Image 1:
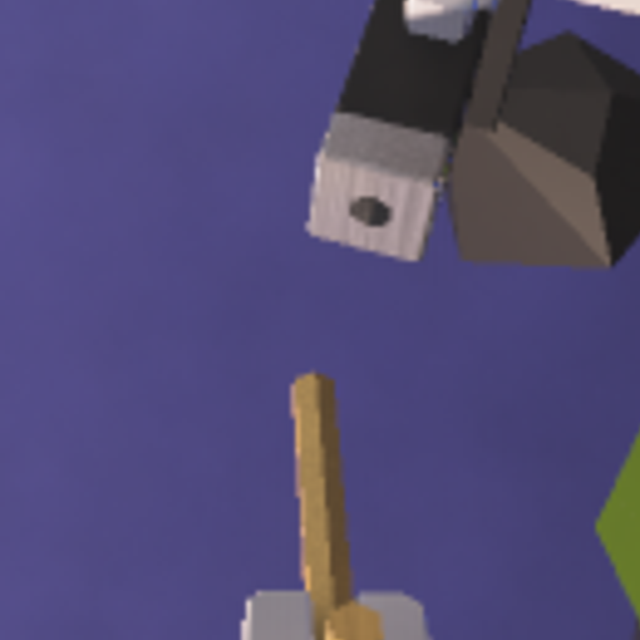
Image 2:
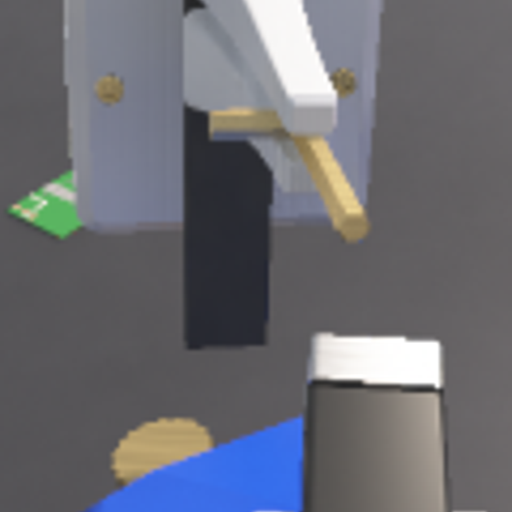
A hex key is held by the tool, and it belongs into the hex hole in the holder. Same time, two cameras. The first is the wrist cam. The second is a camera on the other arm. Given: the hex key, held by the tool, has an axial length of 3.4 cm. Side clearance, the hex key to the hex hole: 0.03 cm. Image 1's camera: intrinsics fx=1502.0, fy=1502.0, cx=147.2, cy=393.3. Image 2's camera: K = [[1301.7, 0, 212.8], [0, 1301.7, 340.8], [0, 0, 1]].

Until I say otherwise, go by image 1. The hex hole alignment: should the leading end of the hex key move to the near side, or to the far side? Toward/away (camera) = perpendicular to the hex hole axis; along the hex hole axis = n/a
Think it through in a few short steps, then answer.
Image 1: tip at (313, 385), hex hole at (370, 211)
Image 2: tip at (354, 227), hex hole at (370, 377)
Let g be the gap along the axis, d the offset away from image 1's camera, and s the offset to the right in image 1
s ≈ 0.0 mm
In image 1 it looks 15.3 mm out along the axis: 0.77 g + 0.64 d = 15.3
In image 2 it looks -1.5 mm across the axis (right is positive): 1.0 d - 0.01 s = -1.5
Solving: g = 21.1 mm, d = -1.5 mm
Final answer: Far side
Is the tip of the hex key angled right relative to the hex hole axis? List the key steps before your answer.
Tip at (313, 385)
20 mm back along its center line: (327, 576)
If it were straight, that would be at (245, 590)
The difference has a component of 72.4 px right
At about 13.12 px/mm, that's 72.4 / 13.12 = 5.5 mm
Its back end leans asin(5.5 / 20) = 16° that way, so its tip points left
Final answer: No
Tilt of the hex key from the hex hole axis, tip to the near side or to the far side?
Far side
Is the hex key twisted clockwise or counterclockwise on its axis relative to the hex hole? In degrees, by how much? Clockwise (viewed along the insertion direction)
Hard to tell from this view: probably between 22 deg clockwise and 6 deg counterclockwise. A closer look or another angle would help.
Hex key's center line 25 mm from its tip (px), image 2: (310, 143)
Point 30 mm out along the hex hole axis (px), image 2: (368, 173)
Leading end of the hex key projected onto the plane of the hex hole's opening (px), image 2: (353, 377)
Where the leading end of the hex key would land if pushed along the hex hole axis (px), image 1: (374, 201)
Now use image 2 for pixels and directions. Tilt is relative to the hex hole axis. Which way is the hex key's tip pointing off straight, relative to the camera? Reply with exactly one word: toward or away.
toward
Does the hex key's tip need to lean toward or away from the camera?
It needs to lean away from the camera.
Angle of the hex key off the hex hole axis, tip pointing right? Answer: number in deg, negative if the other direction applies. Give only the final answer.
13
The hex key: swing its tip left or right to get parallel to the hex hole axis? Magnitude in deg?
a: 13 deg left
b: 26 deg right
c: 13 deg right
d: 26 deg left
a
